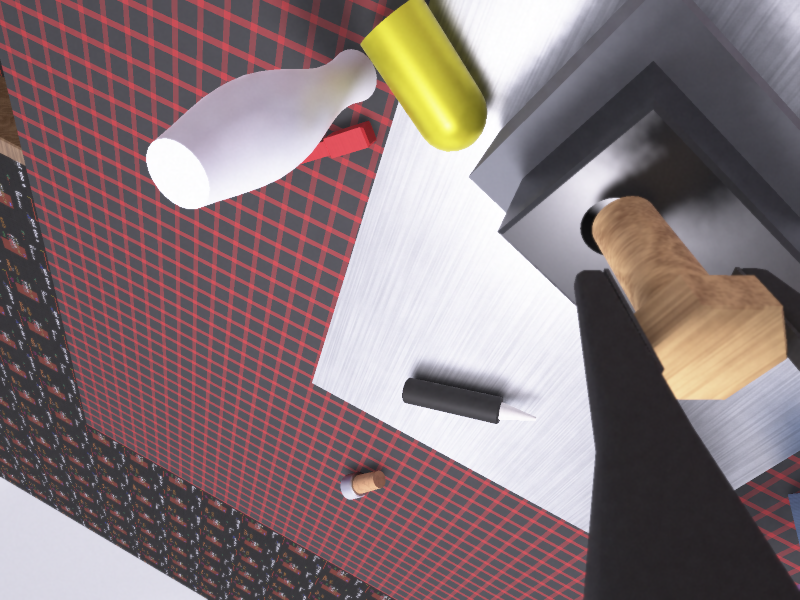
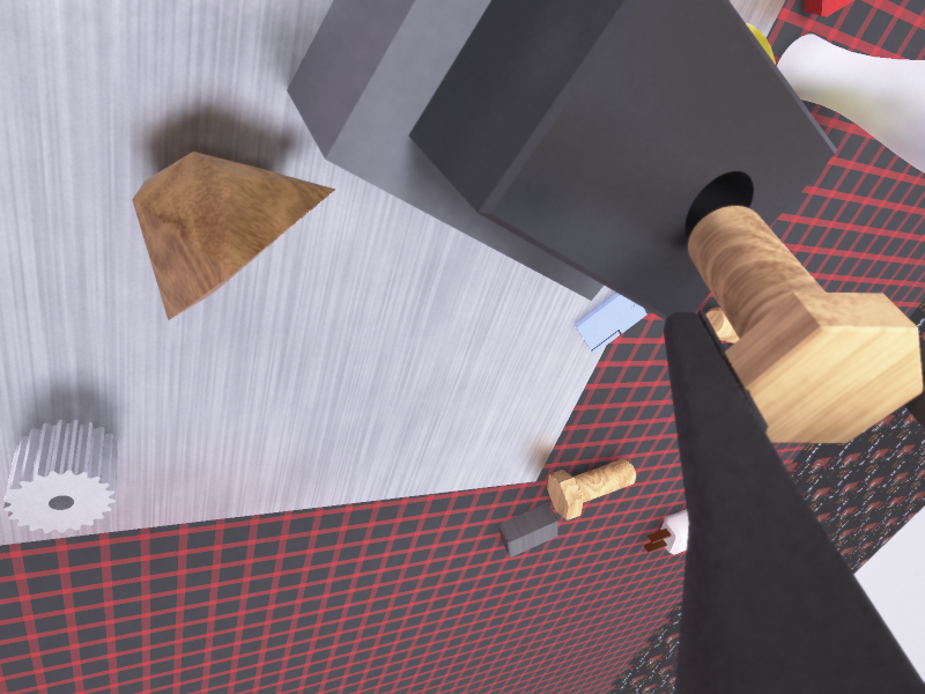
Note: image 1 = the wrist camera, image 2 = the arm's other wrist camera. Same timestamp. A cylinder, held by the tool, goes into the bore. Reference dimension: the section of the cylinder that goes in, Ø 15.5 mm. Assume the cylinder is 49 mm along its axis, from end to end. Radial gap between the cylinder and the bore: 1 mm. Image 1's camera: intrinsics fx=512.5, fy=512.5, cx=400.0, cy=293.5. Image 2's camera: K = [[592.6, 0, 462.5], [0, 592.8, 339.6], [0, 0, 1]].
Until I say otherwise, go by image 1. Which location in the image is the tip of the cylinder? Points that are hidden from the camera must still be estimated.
(620, 219)
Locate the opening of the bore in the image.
(614, 228)
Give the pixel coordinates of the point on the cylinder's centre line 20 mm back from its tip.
(651, 264)
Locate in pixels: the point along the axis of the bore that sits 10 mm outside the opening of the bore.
(612, 246)
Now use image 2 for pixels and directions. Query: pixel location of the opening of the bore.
(719, 210)
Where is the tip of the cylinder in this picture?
(721, 235)
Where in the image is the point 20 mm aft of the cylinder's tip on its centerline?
(758, 285)
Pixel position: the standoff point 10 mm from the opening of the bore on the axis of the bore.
(753, 231)
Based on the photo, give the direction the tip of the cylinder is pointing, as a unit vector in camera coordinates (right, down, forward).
[-0.01, -0.62, 0.79]
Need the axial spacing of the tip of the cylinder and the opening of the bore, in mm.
3
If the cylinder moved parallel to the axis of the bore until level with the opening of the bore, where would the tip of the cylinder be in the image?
(711, 228)
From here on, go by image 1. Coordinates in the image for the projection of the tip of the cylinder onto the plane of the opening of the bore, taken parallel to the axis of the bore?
(621, 214)
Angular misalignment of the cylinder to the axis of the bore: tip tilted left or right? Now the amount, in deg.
21 deg left
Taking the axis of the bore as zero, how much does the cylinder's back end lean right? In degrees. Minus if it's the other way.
21
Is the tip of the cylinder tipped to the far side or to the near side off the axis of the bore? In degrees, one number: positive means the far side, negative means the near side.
-5
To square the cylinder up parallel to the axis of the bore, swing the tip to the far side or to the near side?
Far side
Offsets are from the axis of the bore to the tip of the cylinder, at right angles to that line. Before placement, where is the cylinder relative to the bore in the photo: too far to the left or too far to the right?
It's too far to the right.
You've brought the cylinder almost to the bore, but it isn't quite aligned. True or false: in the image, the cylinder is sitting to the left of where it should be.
False
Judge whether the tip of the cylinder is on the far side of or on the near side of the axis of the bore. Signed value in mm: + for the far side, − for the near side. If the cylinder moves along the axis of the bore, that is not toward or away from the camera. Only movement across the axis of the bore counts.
-4
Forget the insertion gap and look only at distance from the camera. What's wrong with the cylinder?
Too close to the camera.
